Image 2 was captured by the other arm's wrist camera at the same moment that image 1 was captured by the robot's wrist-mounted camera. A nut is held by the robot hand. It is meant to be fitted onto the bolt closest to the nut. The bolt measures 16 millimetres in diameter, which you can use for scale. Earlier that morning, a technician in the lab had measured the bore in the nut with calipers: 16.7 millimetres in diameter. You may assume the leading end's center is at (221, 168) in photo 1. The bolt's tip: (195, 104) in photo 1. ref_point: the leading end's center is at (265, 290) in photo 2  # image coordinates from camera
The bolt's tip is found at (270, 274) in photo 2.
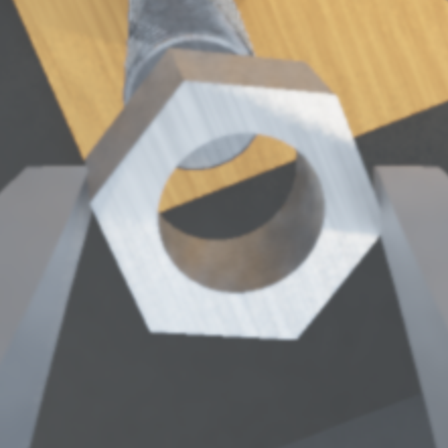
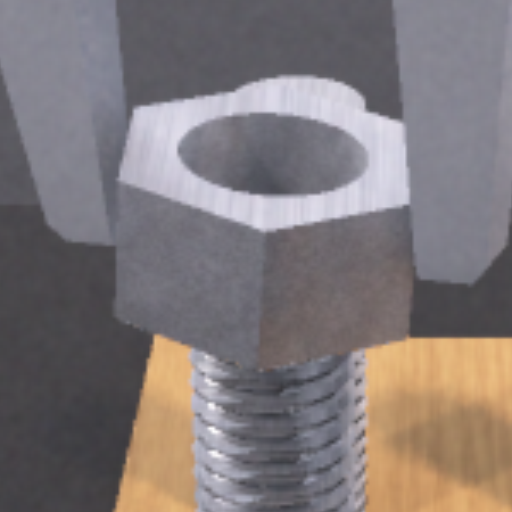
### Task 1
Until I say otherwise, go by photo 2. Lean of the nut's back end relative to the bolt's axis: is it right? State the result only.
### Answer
Yes
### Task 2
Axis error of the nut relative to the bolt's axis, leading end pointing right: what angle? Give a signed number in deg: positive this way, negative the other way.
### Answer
-4
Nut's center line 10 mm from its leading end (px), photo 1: (236, 201)
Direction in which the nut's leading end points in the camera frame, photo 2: [-0.06, 0.84, 0.54]
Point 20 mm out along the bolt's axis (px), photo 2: (265, 71)
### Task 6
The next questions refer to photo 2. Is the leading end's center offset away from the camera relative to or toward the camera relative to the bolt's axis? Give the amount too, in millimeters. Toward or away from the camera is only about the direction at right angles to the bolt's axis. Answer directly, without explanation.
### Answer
Toward, 7.2 mm
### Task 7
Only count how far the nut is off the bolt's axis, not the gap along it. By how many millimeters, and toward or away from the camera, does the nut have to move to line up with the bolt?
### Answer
7.2 mm away from the camera.
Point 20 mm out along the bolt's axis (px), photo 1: (205, 165)
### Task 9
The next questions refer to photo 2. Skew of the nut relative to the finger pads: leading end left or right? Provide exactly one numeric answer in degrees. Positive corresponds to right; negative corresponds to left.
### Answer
-9
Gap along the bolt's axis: 1.9 mm
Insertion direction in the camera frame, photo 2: [0.02, 0.86, 0.51]
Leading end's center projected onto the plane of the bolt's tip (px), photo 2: (265, 309)
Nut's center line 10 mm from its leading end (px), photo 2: (271, 190)
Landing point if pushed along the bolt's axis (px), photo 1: (220, 162)
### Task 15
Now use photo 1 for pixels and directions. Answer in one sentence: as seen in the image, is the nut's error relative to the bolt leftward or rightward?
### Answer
Its error is rightward.
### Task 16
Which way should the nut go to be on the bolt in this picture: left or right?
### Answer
left
